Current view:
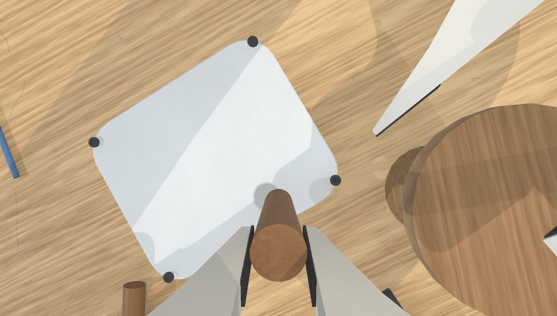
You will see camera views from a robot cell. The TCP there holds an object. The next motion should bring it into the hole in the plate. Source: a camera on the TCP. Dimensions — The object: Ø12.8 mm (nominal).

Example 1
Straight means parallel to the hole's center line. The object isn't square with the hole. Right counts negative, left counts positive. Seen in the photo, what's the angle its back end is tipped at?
-5.9°

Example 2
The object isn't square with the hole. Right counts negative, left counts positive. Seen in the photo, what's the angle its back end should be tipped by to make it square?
5.9°

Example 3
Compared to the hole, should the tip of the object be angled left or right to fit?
Right.

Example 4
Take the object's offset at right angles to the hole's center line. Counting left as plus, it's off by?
-6.8 mm

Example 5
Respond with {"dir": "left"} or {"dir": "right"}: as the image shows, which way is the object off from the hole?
{"dir": "right"}

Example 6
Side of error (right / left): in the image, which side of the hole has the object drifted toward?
Right

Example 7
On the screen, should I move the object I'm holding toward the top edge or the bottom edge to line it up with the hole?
top

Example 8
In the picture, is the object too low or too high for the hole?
It's too low in the picture.
